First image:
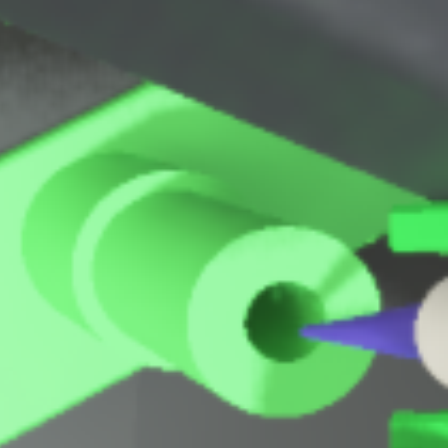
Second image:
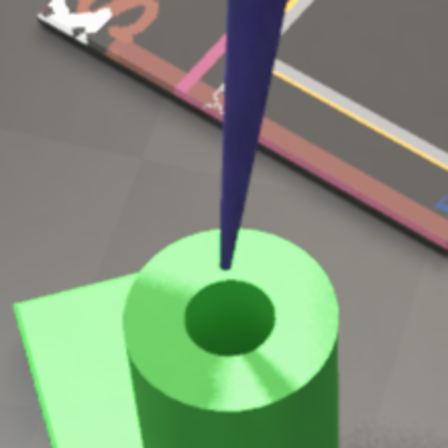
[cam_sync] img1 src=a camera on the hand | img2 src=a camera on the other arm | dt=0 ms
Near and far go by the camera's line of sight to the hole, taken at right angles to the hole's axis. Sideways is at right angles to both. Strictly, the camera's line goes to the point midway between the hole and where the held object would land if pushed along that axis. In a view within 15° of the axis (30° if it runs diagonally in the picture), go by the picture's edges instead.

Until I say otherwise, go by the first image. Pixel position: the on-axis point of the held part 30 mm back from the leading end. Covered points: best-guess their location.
(404, 331)

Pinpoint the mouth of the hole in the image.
(285, 322)

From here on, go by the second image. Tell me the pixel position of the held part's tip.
(225, 265)

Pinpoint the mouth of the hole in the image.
(230, 317)

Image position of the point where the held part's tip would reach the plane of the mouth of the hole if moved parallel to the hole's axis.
(229, 318)

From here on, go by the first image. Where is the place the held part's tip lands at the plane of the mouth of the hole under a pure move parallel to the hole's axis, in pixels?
(287, 321)

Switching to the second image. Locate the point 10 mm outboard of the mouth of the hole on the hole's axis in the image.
(223, 244)

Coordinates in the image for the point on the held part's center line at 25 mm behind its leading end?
(250, 57)

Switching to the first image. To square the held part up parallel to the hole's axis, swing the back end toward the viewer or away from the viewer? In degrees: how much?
Away, 3 degrees

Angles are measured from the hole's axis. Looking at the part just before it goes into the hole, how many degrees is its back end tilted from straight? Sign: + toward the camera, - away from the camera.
+3°

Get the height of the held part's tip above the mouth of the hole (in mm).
7 mm

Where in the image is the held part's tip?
(307, 331)

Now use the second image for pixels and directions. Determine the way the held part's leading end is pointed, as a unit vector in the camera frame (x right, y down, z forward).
[-0.09, 0.44, 0.89]

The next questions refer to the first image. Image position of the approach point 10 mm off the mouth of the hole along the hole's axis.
(313, 335)

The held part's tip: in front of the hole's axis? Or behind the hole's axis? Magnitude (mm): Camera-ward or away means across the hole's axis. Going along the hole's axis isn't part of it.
0 mm

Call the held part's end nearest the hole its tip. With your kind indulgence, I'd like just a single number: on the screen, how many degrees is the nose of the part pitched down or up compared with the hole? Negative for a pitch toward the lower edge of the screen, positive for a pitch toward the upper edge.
-6°

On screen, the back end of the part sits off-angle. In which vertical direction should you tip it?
Down

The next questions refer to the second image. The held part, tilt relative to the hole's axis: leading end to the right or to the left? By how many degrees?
Left, 7 degrees

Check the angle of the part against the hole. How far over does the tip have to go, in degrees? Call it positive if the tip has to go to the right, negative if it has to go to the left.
+7°

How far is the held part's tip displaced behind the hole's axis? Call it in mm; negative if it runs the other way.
0

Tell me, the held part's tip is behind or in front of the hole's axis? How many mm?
0 mm
